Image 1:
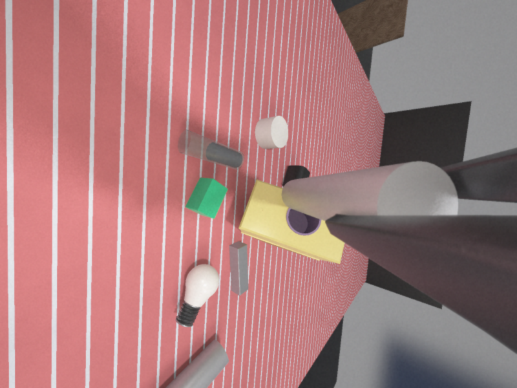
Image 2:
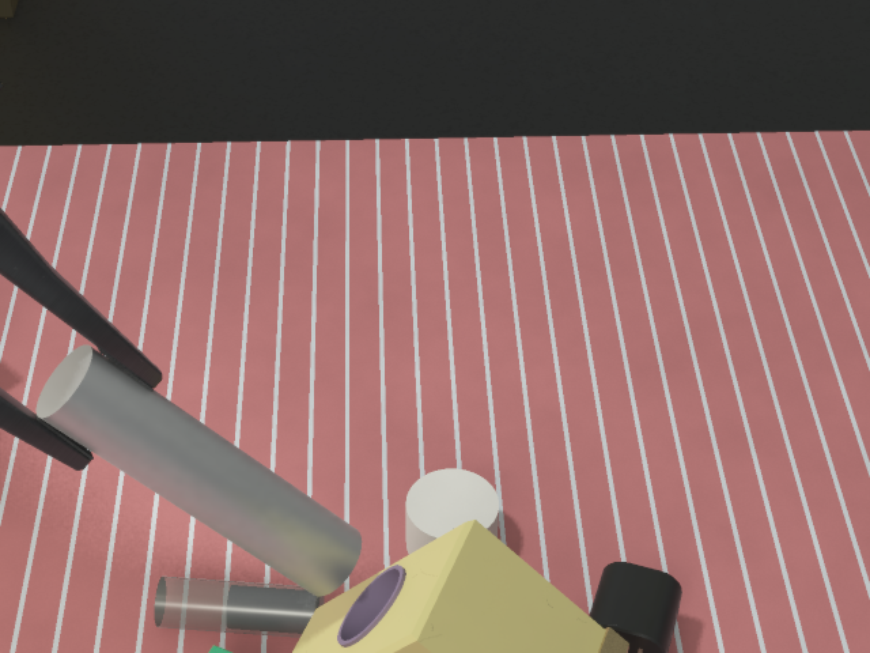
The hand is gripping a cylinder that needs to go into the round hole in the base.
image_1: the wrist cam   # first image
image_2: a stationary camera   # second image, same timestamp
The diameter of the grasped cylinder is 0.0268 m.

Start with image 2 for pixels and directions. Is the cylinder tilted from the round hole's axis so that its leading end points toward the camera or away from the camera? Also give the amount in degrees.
Away, 17 degrees

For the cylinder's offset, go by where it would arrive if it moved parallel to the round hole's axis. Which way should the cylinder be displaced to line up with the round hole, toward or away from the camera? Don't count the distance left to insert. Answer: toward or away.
toward

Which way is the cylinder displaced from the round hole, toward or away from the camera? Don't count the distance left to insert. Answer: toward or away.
away

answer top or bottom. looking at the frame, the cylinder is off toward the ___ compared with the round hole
top
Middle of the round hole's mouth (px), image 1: (303, 217)
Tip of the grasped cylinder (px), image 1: (296, 194)
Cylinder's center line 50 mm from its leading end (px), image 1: (320, 196)
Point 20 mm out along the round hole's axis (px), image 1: (309, 214)
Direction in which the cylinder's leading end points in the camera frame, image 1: [-0.12, -0.03, 0.99]
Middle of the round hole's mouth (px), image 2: (369, 604)
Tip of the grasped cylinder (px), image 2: (334, 561)
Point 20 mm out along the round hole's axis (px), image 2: (324, 567)
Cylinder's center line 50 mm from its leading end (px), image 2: (226, 489)
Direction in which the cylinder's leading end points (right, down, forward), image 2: [0.68, 0.55, 0.48]
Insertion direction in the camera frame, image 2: [0.74, 0.65, 0.20]
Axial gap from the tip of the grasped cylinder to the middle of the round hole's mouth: 13.4 mm
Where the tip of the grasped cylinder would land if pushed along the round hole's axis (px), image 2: (363, 585)
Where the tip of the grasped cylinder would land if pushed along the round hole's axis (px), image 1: (293, 198)

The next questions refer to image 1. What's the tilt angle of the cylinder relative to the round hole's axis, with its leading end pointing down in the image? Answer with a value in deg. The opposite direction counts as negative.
-16

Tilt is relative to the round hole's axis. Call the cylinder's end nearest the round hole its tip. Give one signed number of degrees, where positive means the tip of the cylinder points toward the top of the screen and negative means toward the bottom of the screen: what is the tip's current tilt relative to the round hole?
16
